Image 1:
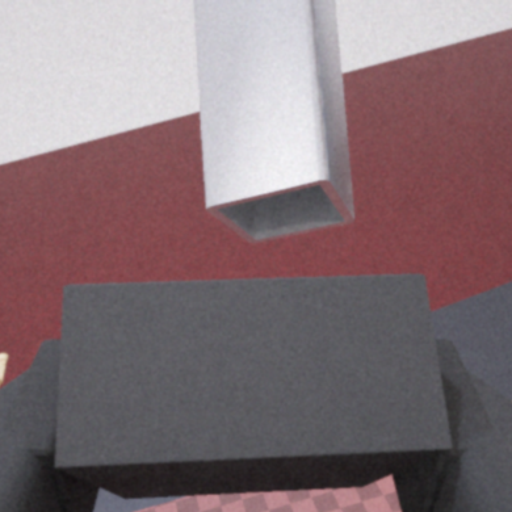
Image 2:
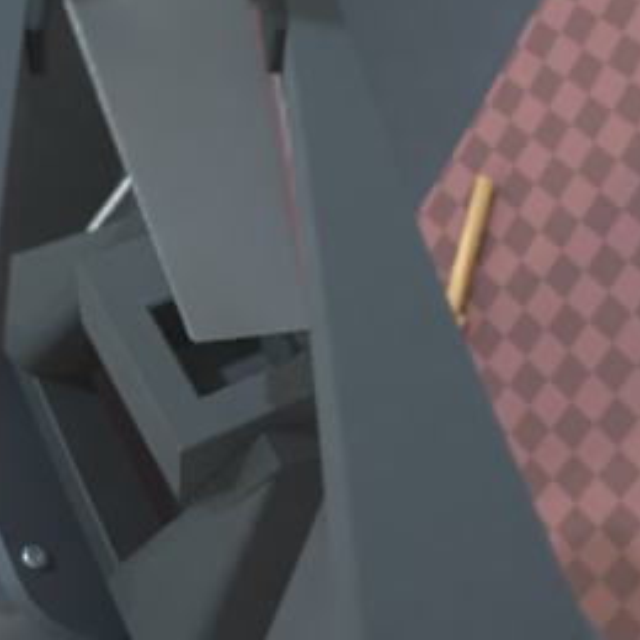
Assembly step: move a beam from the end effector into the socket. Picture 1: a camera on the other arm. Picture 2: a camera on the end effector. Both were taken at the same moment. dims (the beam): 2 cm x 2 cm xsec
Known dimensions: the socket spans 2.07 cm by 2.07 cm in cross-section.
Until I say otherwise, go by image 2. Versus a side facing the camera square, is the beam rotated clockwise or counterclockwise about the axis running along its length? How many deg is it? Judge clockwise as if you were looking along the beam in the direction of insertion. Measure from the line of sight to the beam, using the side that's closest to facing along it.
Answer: 9 degrees clockwise
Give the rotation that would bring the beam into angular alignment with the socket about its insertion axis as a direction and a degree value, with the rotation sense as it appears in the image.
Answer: anticlockwise 25 deg
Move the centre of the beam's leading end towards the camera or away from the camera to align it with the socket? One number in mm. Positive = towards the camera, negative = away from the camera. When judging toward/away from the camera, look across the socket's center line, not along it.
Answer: -3.1
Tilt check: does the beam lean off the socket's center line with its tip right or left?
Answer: right
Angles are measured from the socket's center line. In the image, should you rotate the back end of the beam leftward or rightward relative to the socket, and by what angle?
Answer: Rightward, 10°
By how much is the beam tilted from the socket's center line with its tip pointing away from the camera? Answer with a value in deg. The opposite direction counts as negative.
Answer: 5
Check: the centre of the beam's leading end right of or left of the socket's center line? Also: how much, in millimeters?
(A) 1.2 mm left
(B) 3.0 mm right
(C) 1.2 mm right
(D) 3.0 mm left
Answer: B
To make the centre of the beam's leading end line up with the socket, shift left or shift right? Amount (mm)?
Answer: 3.0 mm left
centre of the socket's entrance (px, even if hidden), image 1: (266, 331)
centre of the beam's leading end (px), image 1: (284, 215)
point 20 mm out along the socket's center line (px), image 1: (259, 217)
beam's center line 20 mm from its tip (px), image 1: (275, 101)
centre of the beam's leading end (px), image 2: (249, 281)
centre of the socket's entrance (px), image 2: (226, 329)
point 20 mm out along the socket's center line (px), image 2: (231, 267)
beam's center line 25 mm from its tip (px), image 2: (227, 198)
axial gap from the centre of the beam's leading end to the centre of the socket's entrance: 20.8 mm
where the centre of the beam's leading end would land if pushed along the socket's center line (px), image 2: (241, 345)
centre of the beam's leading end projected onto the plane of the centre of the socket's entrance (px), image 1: (293, 332)
